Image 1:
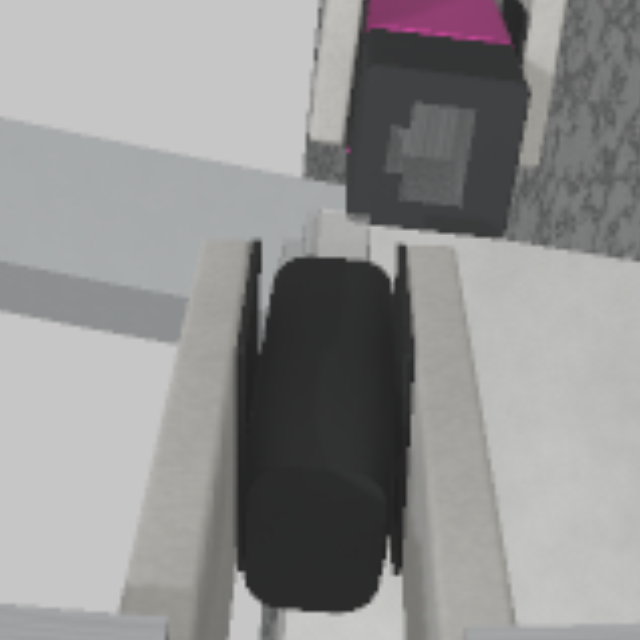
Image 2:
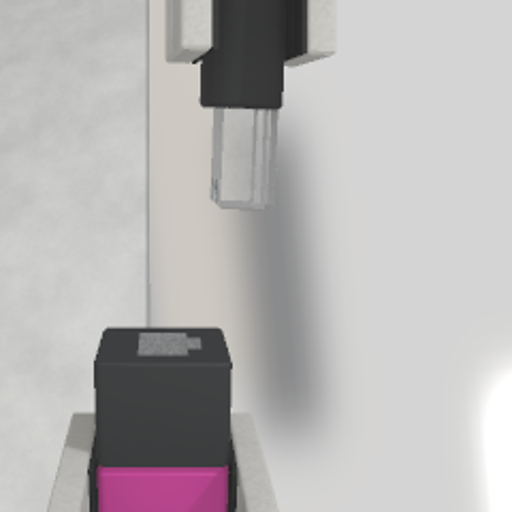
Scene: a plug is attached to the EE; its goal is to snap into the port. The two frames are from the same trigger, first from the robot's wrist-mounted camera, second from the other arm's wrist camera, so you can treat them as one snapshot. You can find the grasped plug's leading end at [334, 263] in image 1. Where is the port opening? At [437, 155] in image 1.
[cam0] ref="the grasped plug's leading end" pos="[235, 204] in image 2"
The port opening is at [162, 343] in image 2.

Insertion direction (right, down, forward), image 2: [-0.01, 0.98, 0.18]
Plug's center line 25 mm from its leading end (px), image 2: [241, 43]
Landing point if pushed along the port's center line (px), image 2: [233, 333]
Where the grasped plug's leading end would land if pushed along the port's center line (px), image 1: [336, 188]
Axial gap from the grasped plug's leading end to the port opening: 20.7 mm
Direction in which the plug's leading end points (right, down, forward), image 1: [0.02, -0.20, 0.98]
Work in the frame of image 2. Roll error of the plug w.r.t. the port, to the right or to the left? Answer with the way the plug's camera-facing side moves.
Right
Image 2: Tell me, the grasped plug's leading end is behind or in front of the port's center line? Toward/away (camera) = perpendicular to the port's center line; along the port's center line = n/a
Behind
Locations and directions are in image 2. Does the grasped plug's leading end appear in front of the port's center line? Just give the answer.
No
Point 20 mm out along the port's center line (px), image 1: [448, 224]
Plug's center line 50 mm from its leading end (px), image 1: [314, 535]
